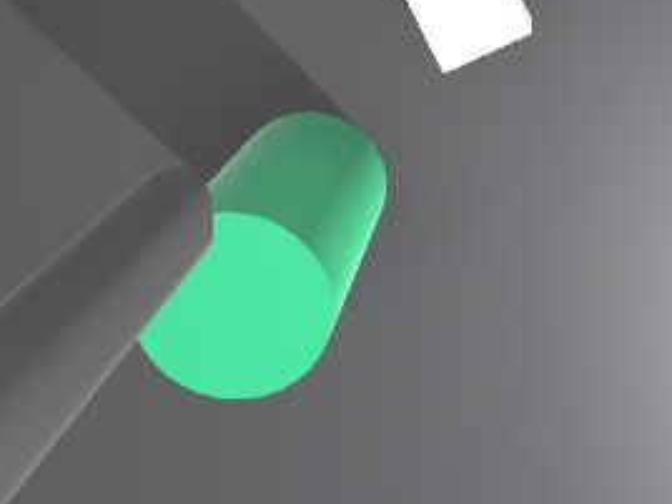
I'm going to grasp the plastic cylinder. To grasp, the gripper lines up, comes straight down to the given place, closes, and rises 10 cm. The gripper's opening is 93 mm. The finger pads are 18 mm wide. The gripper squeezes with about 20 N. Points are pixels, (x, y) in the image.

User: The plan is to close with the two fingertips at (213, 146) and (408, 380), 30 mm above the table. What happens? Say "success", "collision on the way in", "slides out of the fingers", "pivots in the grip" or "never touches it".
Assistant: success
